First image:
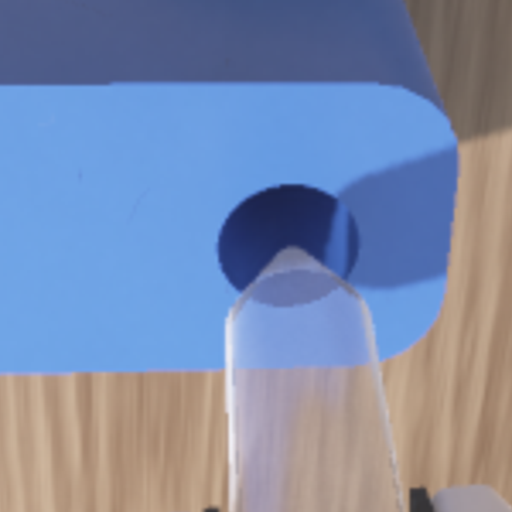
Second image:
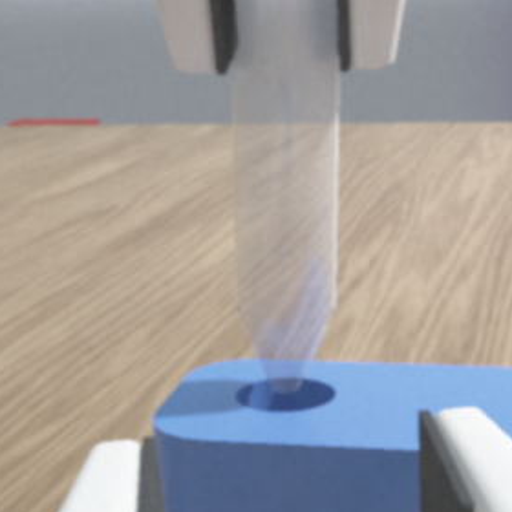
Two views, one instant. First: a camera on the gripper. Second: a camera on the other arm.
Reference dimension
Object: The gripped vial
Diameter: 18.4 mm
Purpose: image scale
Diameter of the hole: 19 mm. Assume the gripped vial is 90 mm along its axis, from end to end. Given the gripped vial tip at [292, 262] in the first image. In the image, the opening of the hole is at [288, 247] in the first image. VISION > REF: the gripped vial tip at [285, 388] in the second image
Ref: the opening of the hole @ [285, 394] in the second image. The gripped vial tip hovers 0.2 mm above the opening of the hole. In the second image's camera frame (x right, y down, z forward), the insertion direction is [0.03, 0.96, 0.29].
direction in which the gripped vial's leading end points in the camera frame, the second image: [0.00, 0.95, 0.30]
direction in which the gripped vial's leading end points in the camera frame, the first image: [-0.06, -0.59, 0.81]
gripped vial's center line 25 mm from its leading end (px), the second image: [285, 259]
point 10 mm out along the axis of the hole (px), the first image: [295, 288]
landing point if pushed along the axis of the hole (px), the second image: [285, 390]
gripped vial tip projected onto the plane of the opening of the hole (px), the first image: [291, 261]
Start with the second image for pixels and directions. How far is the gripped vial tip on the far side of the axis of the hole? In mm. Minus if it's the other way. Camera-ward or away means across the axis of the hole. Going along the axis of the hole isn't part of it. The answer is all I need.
2.3
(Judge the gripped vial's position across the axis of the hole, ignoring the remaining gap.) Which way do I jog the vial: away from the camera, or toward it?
toward
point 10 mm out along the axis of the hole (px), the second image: [283, 343]
